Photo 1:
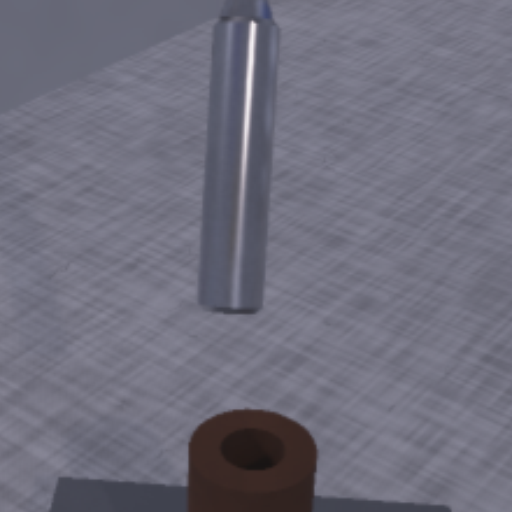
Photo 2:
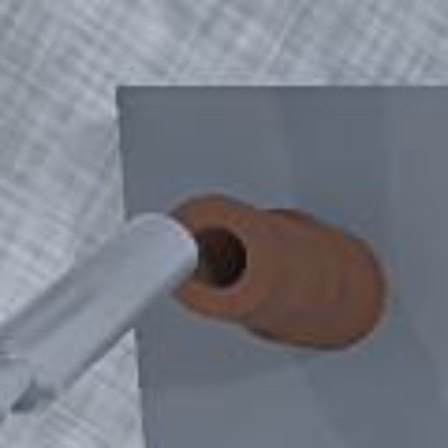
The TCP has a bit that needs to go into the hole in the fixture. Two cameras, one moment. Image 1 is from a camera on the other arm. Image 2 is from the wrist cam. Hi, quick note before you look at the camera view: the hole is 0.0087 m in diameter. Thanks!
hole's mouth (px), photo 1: (252, 448)
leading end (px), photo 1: (228, 312)
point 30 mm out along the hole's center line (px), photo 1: (263, 257)
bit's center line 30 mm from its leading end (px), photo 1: (244, 74)
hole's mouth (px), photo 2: (216, 257)
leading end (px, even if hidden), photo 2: (165, 244)
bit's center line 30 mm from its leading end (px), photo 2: (39, 351)
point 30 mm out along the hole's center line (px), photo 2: (86, 219)
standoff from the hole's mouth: 2.08 cm
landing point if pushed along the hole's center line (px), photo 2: (245, 267)
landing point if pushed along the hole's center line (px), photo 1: (223, 440)
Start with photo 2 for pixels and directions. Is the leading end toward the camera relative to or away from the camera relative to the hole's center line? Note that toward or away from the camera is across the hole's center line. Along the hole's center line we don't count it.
toward
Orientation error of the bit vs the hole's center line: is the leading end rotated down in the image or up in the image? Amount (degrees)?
up, 28.6°
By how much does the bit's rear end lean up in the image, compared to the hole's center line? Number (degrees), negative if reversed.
-28.6
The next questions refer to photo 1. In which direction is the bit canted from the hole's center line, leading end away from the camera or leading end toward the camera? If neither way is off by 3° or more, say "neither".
toward
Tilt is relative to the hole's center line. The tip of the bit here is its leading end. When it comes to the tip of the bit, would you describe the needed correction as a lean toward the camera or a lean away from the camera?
Away
